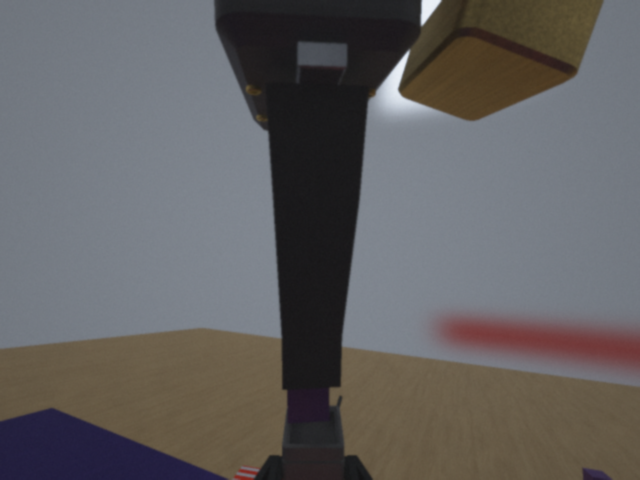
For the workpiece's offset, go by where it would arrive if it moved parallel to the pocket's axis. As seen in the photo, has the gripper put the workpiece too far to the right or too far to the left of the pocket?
It has put it too far to the left.
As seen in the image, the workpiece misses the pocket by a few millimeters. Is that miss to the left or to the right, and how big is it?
To the left, 3 mm
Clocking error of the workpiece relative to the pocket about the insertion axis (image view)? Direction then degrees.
CCW 5 deg
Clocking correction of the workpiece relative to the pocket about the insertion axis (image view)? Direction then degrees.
CW 5 deg
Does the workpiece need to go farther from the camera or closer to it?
Closer to the camera, by 3 mm.
